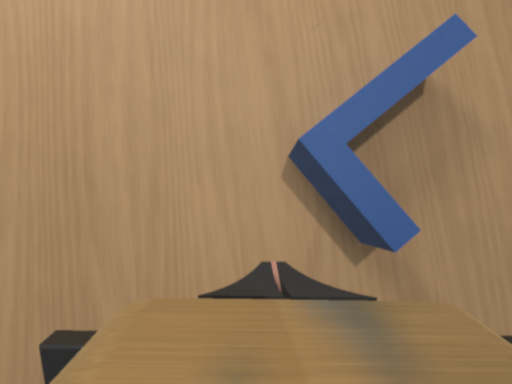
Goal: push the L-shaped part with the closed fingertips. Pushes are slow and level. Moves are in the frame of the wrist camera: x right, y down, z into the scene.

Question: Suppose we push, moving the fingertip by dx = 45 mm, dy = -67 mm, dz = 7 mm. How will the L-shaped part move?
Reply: It slides along with almost no turn.

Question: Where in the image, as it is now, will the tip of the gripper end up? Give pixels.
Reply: (355, 144)

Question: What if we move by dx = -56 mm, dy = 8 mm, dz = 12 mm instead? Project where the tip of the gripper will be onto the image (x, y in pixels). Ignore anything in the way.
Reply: (171, 279)
